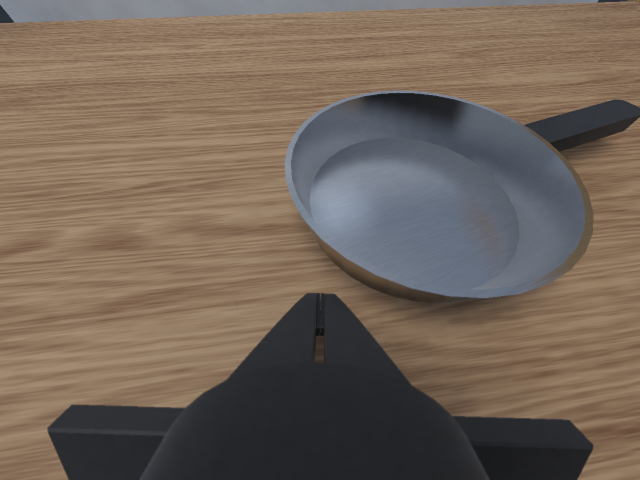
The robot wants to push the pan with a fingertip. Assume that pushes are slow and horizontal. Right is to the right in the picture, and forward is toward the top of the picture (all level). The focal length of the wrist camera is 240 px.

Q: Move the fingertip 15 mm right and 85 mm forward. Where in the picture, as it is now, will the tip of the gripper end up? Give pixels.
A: (342, 181)

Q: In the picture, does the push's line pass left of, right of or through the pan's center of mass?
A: Left of it

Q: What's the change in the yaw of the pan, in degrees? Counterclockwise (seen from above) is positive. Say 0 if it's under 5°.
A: -25
